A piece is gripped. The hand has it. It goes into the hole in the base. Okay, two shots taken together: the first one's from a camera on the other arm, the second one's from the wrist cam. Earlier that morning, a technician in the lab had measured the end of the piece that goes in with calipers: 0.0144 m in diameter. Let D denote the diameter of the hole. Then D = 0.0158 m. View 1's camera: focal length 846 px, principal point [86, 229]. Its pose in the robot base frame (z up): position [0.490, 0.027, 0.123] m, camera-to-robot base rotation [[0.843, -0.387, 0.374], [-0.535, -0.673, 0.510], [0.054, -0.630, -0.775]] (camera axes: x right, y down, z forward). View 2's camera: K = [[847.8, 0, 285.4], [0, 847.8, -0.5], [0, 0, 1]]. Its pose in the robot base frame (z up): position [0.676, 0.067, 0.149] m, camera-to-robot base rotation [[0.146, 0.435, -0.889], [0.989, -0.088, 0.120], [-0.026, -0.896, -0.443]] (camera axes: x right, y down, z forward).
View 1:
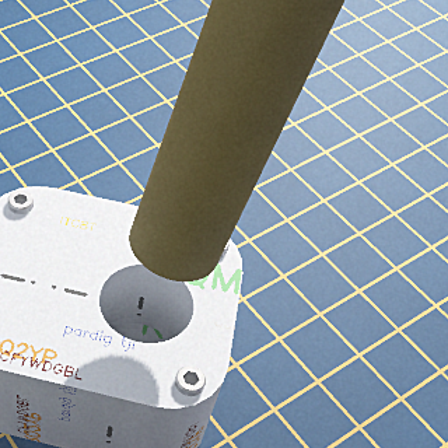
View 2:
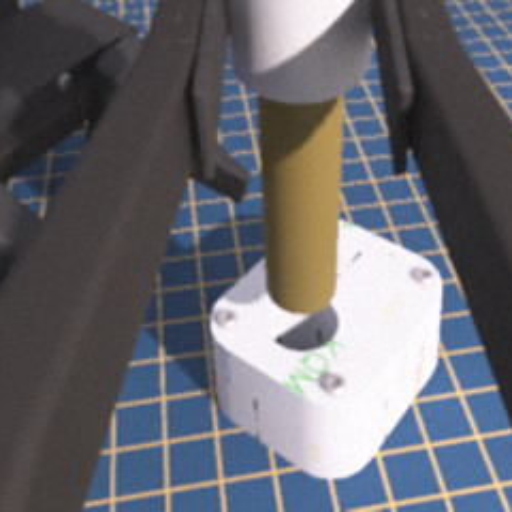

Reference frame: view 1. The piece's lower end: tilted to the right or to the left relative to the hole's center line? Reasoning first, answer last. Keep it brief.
Lower end at [174, 245]
30 mm back along its center line: [238, 91]
If it were straight, that would be at [205, 100]
The difference has a component of 30.7 px to the right
At about 7.86 px/mm, that's 30.7 / 7.86 = 3.9 mm
Its rear end leans asin(3.9 / 30) = 7° that way, so its lower end points to the left
Final answer: Left
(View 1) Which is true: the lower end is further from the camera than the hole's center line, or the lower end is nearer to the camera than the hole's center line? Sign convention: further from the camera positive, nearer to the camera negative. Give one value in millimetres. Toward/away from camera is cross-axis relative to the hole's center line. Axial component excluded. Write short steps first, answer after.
View 1: lower end at [174, 245], hole at [146, 302]
View 2: lower end at [301, 283], hole at [302, 321]
Let g be the gap along the axis, d the offset away from view 1's camera, and s the offset to the right in view 1
s ≈ 2.5 mm
In view 1 it looks 9.4 mm out along the axis: 0.57 g + 0.82 d - 0.01 s = 9.4
In view 2 it looks 7.2 mm out along the axis: 0.68 g - 0.44 d - 0.59 s = 7.2
Solving: g = 13.9 mm, d = 1.8 mm
Final answer: +1.8
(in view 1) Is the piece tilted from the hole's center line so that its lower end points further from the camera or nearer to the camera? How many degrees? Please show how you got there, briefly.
If it were straight, the piece would be seen about 39° from end-on
It's seen about 46° from end-on
Its rear end leans 46 - 39 = 7° further from the camera, so its lower end points nearer to the camera
Final answer: 7° nearer
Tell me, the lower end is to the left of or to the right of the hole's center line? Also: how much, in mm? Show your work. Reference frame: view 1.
Lower end at [174, 245], hole at [146, 302]
Gap along the axis ≈ 13.8 mm
Pushed straight in, it lands at [162, 296]
Its miss has a component of 14.9 px to the right
Scale that way ≈ 6.03 px/mm
Offset = 14.9 / 6.03 = 2.5 mm
Final answer: 2.5 mm right
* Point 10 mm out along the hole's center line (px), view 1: [153, 266]
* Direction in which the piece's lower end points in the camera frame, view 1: [-0.20, 0.68, 0.71]
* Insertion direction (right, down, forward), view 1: [-0.05, 0.63, 0.77]
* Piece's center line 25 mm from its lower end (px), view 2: [301, 200]
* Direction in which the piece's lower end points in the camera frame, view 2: [0.01, 0.81, 0.59]
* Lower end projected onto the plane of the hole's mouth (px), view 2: [302, 333]
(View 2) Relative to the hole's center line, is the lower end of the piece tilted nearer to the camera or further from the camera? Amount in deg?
10° further
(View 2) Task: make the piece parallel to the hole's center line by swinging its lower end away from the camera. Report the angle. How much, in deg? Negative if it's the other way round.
-10
